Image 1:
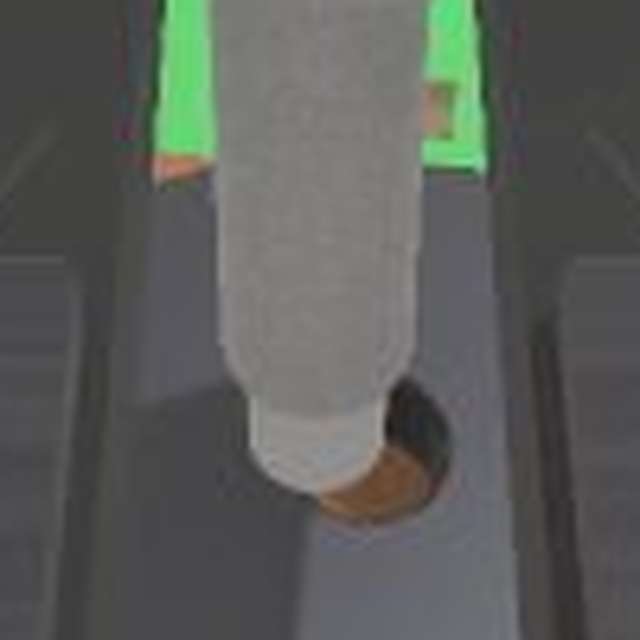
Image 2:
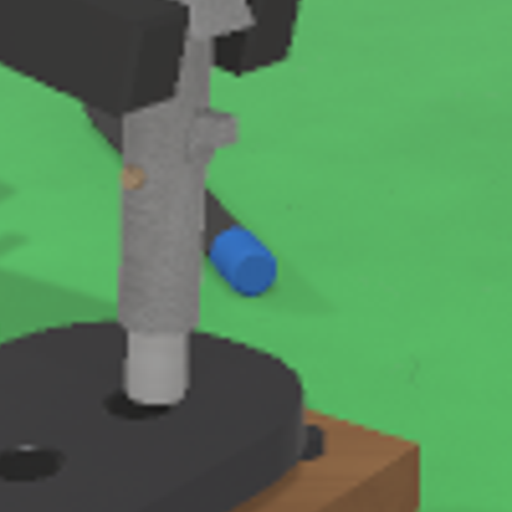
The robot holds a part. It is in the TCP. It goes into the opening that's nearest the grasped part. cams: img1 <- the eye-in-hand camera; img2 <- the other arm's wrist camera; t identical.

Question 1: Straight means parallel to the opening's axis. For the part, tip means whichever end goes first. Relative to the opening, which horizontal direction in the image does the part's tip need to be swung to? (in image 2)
Right

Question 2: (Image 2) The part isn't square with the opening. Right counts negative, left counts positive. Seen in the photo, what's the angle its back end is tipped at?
-4°

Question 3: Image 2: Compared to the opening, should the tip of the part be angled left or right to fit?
Right.

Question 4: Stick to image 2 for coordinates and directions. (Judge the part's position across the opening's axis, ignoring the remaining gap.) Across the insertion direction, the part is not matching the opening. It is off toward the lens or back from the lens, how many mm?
Back from the lens, 2.2 mm.

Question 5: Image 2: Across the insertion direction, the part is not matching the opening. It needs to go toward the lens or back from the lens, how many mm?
Toward the lens, 2.2 mm.

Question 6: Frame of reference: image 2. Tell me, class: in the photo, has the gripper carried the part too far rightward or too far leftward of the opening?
It has carried it too far rightward.

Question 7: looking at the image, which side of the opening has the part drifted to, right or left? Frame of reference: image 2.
right
